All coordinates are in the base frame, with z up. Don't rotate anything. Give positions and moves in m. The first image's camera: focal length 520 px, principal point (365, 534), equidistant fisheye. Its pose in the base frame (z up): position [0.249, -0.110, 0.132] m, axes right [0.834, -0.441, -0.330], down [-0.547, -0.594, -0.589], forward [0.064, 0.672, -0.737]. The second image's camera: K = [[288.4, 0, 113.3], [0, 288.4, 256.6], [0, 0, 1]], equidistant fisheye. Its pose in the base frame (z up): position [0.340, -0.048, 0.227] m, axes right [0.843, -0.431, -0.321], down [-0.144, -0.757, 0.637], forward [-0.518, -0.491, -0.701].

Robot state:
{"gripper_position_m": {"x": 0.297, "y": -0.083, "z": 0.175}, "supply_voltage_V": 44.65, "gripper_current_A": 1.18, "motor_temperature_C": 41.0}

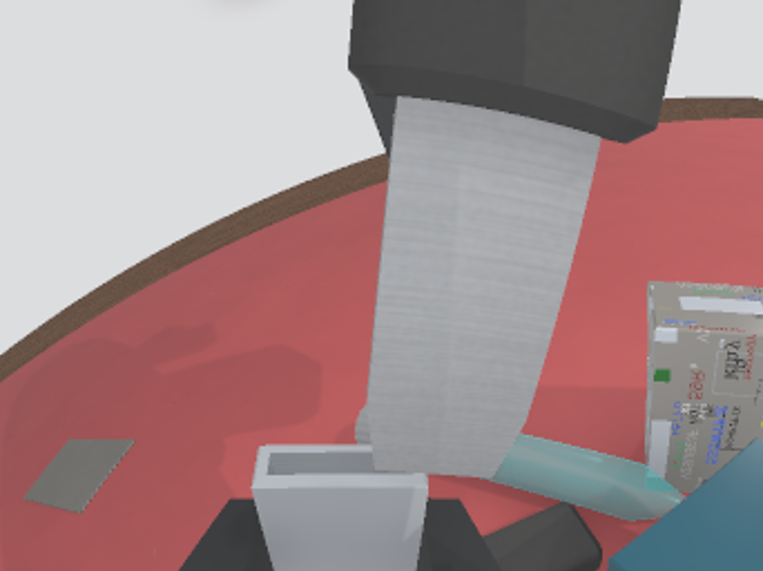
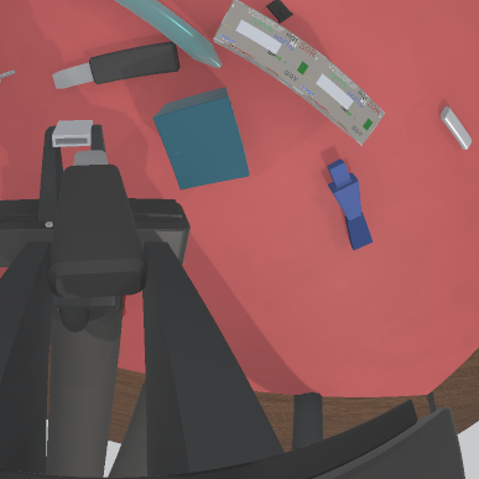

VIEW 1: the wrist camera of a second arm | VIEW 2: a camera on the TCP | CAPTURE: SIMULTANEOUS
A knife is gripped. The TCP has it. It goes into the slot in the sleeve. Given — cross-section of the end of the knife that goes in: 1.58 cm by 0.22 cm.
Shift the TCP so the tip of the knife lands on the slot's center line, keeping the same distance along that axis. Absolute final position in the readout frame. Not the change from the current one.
{"x": 0.291, "y": -0.074, "z": 0.179}
